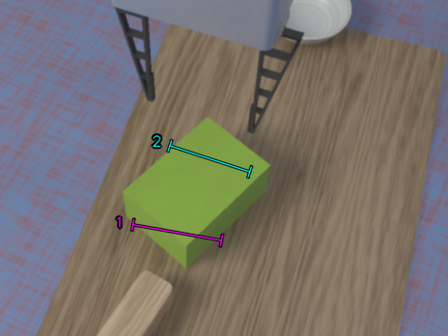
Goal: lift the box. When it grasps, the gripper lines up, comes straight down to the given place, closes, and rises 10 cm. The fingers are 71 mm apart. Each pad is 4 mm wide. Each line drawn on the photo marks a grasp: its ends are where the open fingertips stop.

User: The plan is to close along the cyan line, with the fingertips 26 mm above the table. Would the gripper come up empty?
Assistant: Yes
